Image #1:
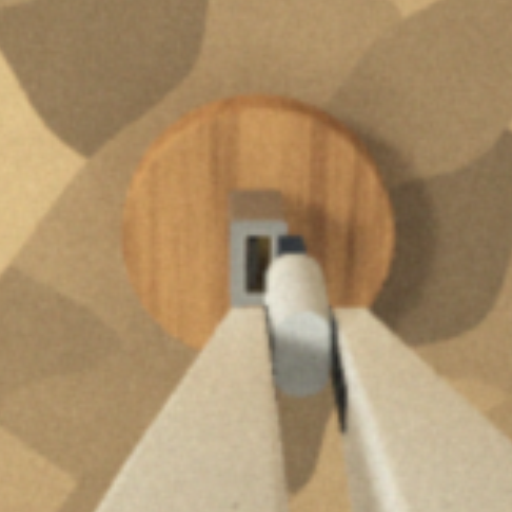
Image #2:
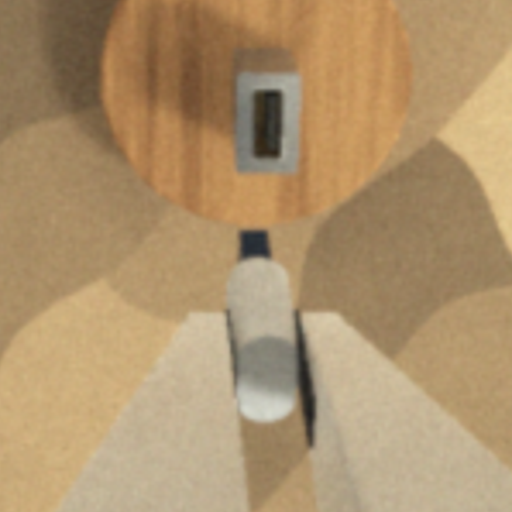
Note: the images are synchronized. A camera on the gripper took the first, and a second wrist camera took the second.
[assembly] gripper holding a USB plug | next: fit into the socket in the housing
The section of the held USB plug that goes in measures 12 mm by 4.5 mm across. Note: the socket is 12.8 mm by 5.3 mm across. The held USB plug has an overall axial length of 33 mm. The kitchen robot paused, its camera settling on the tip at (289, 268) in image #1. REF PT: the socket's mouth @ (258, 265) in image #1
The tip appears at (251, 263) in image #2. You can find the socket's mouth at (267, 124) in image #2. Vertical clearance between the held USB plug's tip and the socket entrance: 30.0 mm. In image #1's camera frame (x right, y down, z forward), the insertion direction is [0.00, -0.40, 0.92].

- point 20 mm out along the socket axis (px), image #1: (261, 311)
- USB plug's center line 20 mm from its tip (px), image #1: (296, 316)
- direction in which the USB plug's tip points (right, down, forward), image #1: [0.00, -0.35, 0.94]
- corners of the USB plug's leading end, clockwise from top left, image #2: (238, 229), (267, 229), (265, 297), (236, 297)
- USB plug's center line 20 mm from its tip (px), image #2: (260, 328)
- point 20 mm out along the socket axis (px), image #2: (276, 163)
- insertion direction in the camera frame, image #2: [0.00, -0.40, 0.92]
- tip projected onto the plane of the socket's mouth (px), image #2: (242, 193)
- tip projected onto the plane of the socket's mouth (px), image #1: (280, 203)
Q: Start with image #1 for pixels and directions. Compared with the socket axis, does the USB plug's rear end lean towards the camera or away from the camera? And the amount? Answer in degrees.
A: 3° towards
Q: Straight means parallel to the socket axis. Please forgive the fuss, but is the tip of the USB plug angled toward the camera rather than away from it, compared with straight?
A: No
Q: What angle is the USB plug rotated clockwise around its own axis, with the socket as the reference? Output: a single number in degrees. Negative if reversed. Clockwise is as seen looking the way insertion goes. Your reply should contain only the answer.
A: 0
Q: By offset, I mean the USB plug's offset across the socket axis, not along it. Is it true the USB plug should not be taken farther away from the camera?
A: No
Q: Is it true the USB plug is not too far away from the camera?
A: Yes
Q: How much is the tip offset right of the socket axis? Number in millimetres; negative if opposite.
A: 5.7
